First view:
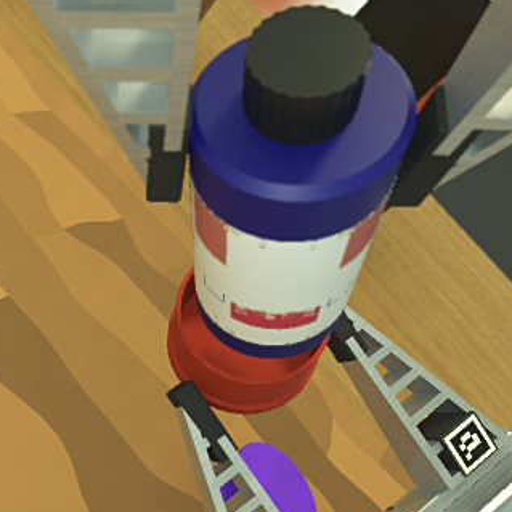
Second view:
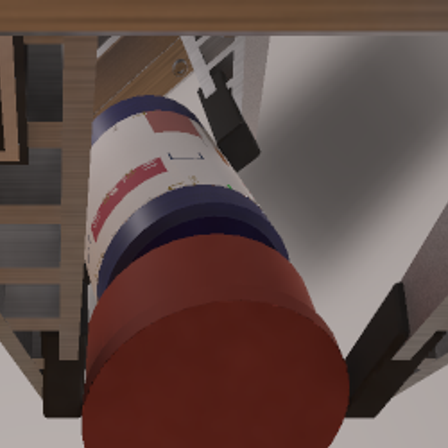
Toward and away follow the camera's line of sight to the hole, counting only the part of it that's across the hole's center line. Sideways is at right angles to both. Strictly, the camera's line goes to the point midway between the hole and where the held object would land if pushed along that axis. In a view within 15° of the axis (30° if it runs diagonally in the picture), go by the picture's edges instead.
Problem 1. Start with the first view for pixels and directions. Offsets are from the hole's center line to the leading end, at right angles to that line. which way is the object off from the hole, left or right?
right
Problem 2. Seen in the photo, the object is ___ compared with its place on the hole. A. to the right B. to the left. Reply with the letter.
A
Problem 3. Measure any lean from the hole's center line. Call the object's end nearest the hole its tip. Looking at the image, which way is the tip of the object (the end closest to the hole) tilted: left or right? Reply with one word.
right
